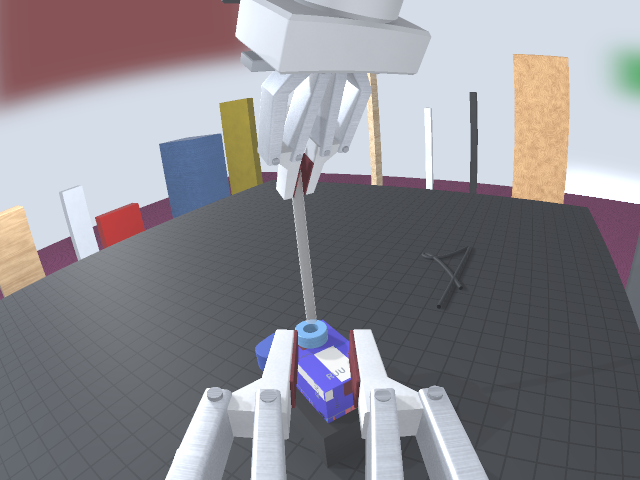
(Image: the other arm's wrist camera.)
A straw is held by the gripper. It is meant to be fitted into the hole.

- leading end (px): (311, 321)
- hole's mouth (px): (310, 328)
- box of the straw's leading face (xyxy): [306, 318, 316, 323]
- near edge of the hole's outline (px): (311, 332)
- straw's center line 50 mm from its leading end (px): (305, 264)
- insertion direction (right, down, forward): [0.09, 0.92, 0.39]
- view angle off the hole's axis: 55 degrees
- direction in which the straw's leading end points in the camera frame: [0.09, 0.92, 0.39]
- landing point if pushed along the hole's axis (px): (312, 330)
